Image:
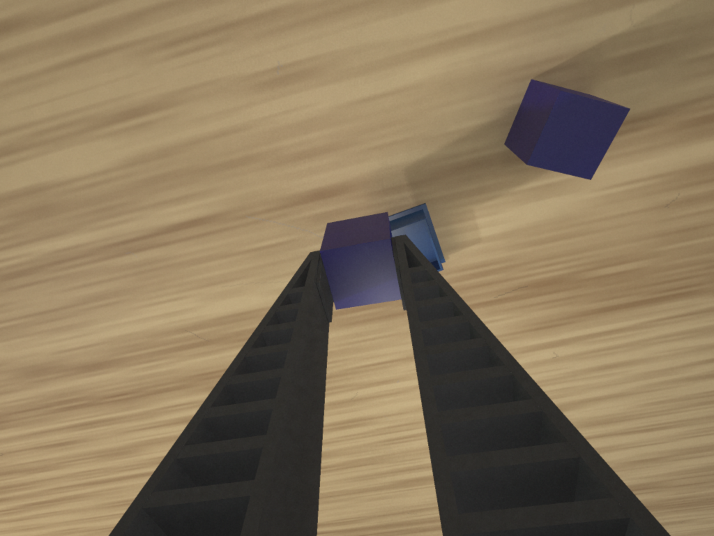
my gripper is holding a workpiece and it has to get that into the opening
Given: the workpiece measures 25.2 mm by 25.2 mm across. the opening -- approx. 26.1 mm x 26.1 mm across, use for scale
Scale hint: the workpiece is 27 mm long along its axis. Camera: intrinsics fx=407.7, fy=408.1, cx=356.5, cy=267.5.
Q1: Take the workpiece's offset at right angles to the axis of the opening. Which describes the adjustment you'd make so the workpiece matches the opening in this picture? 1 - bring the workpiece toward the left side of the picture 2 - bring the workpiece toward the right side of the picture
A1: 2
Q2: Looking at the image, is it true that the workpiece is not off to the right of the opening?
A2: Yes
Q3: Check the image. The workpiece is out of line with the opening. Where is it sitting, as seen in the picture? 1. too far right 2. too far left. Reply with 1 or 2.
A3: 2
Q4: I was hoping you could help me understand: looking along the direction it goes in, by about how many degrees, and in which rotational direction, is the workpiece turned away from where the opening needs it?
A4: 10° clockwise
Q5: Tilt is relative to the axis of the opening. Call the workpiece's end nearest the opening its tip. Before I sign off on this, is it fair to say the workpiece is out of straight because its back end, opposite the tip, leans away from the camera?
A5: No
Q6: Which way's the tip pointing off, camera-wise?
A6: Away from the camera.
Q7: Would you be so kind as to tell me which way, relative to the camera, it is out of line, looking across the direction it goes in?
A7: Toward the camera
